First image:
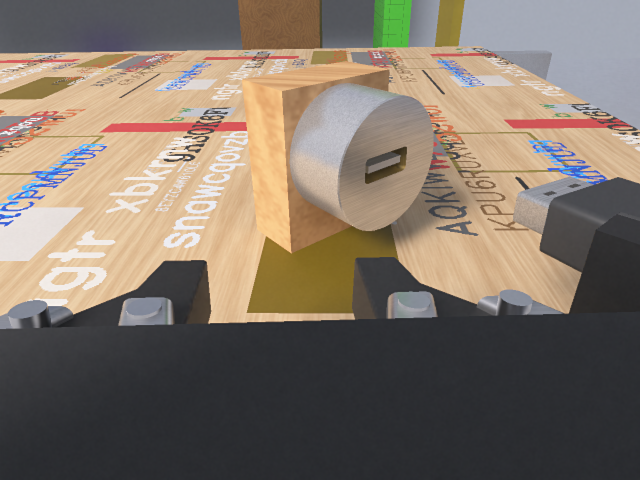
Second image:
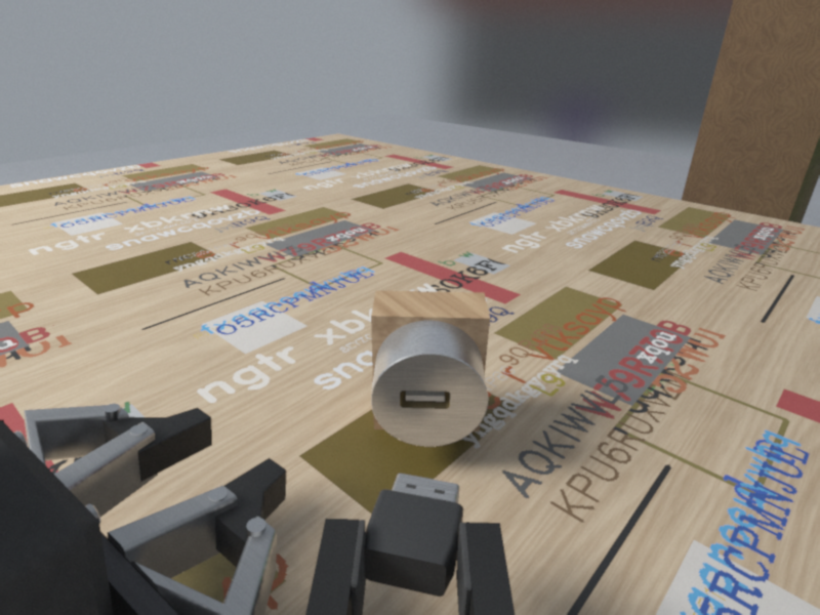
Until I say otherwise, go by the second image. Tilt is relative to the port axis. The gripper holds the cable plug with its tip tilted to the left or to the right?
The tip is tilted to the right.
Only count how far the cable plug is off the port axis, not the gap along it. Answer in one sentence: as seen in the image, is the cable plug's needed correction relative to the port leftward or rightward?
Its needed correction is leftward.
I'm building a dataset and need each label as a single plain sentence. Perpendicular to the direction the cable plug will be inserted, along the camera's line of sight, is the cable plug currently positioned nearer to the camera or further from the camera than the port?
It is positioned nearer to the camera.
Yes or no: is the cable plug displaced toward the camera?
Yes
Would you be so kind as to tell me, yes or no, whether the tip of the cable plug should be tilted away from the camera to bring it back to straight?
No
